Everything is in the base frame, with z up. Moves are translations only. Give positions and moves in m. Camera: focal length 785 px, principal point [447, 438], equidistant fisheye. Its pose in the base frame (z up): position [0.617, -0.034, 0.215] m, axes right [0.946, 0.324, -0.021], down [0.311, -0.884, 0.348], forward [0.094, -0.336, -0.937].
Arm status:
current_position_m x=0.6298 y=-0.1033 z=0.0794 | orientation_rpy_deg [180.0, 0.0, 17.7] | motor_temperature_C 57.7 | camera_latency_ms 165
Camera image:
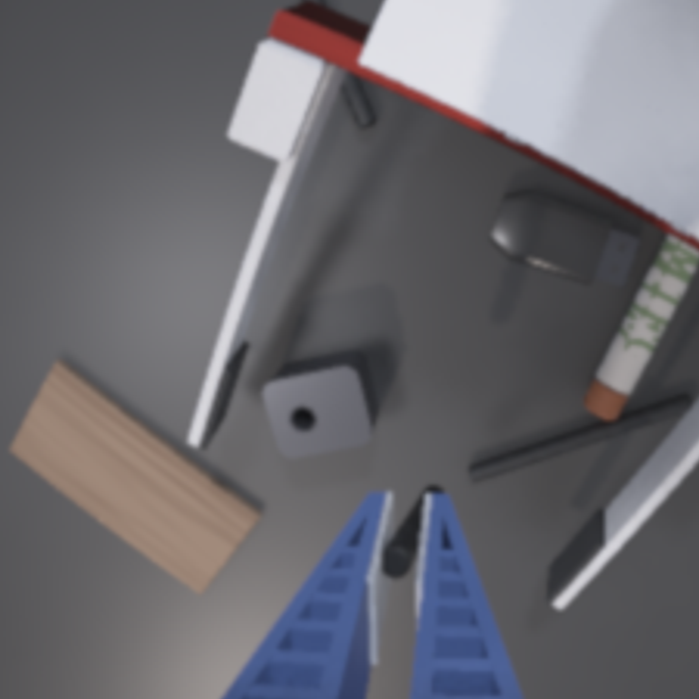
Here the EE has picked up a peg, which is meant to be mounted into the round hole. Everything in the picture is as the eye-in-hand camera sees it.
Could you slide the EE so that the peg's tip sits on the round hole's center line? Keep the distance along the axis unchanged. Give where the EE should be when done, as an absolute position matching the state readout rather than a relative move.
x=0.5917 y=-0.1024 z=0.0794
